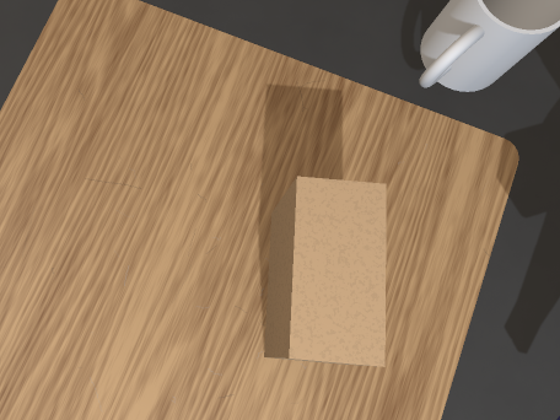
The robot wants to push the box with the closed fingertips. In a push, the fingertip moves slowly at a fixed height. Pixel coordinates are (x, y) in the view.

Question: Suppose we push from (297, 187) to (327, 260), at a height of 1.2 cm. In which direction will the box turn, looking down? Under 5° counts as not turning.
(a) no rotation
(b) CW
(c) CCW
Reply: b
